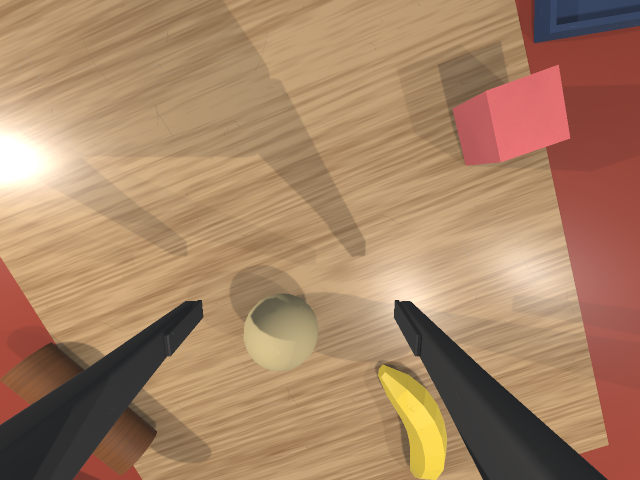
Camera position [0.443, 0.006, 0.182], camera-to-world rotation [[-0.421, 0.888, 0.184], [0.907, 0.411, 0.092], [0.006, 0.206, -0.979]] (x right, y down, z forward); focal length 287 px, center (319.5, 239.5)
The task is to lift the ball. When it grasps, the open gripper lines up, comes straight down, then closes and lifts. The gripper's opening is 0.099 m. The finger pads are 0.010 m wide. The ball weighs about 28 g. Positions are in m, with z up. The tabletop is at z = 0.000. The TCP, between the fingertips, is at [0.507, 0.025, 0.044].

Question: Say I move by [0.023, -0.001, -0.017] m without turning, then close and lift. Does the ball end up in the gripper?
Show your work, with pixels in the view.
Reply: Open fingertips: [198, 327] and [366, 327]
Their height above the table: 0.027 m
Way in: clear.
The fingers overlap it by 0.018 m from their tips.
Width at the pads: 0.043 m
Once gripped, the pads press on it about 10° from head-on.
Weight: about 28 g
Center of mass: [281, 330], 0.004 m horizontally from the middle of where it's gripped
The pads can hold that.
Answer: Yes

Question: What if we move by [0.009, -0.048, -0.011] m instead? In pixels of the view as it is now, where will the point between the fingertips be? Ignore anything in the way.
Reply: [213, 278]

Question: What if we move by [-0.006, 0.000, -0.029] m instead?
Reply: [305, 279]

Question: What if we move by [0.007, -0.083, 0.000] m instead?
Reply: [139, 256]

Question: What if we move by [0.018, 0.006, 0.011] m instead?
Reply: [292, 353]
